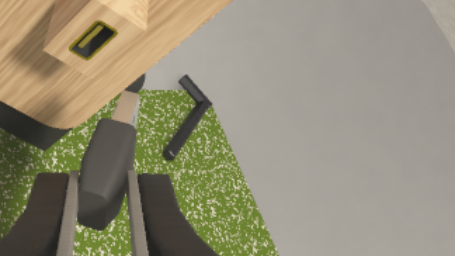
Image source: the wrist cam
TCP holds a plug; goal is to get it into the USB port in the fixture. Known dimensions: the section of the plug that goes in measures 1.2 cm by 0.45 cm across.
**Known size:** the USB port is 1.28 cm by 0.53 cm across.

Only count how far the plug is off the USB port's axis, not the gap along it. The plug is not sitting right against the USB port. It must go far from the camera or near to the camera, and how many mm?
Near to the camera, by 11.7 mm.
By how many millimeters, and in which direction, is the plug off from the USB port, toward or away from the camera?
11.7 mm away from the camera
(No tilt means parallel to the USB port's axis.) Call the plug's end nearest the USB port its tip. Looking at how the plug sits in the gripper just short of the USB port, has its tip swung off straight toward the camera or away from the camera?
Its tip has swung 7.2° away from the camera.
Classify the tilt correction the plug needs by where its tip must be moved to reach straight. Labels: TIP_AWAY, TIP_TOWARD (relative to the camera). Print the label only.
TIP_TOWARD
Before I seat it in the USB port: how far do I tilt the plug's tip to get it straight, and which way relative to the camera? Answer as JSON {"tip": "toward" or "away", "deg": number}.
{"tip": "toward", "deg": 7.2}
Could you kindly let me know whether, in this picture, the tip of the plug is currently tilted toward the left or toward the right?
The tip is tilted toward the right.
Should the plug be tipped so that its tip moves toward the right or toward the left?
Its tip should move toward the left.
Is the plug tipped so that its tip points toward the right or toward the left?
Its tip points toward the right.
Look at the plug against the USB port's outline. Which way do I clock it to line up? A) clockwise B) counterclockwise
A
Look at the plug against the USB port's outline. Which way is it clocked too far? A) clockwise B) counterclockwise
B
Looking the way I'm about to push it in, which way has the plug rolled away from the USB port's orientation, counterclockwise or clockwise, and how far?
Counterclockwise, 34.6°.
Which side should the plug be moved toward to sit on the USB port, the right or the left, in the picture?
left
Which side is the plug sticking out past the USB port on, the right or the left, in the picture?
right
